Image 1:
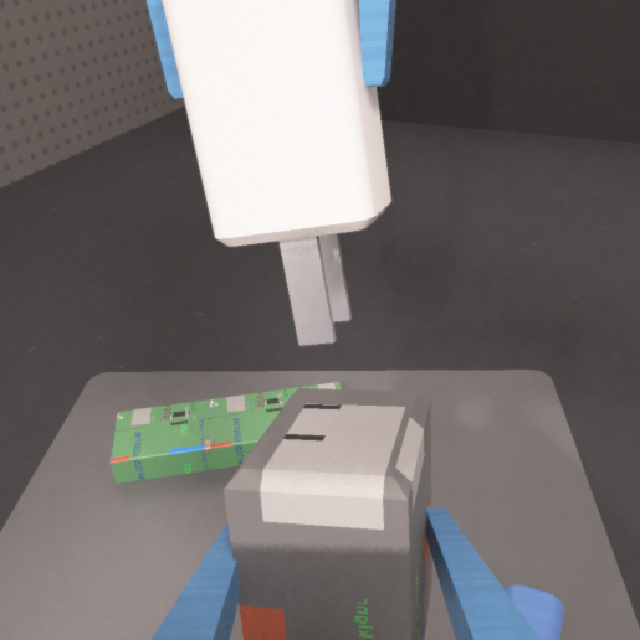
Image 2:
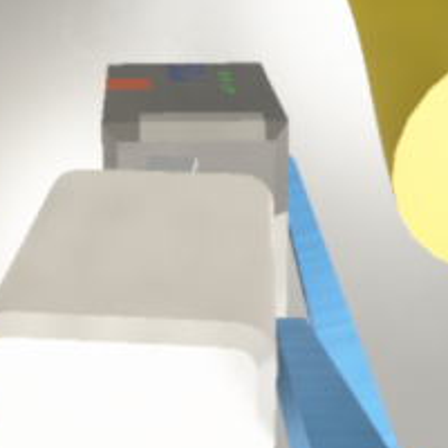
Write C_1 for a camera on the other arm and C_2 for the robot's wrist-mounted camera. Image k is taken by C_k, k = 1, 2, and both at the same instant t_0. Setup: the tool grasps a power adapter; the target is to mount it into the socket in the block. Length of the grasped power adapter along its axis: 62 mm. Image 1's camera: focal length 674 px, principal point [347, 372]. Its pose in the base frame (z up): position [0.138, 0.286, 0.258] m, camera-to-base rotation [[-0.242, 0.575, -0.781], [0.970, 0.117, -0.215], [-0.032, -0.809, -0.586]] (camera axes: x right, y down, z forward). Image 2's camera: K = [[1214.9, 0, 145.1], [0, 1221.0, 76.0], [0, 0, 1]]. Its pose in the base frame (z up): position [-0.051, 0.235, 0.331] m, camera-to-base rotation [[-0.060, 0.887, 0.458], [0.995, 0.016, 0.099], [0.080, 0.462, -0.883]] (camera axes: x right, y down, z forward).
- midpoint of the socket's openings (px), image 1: [313, 421]
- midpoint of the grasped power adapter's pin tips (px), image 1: [326, 332]
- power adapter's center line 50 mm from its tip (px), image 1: [273, 26]
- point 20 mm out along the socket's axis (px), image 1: [305, 309]
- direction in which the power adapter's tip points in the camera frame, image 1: [0.16, 0.93, 0.34]
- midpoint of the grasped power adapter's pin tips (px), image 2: [172, 205]
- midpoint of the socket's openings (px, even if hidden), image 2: [163, 239]
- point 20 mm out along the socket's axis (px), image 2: [167, 292]
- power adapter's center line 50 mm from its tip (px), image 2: [134, 379]
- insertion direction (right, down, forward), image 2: [-0.01, -0.22, 0.98]
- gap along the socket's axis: 13.0 mm
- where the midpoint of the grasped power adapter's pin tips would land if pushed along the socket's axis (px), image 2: [169, 176]
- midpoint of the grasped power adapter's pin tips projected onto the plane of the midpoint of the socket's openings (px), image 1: [331, 399]
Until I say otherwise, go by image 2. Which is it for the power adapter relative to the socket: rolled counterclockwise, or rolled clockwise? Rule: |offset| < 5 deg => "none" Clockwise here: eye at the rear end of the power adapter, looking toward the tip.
none
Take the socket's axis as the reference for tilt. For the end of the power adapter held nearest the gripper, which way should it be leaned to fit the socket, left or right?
right
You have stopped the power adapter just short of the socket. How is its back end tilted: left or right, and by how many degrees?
Left, 6°
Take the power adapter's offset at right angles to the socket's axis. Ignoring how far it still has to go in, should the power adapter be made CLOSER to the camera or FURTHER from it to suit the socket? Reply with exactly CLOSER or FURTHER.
FURTHER
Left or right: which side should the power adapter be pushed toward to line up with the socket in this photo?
left
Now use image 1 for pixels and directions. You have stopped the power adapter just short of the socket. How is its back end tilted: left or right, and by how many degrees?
Left, 6°
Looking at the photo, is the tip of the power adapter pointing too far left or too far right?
It's pointing too far right.
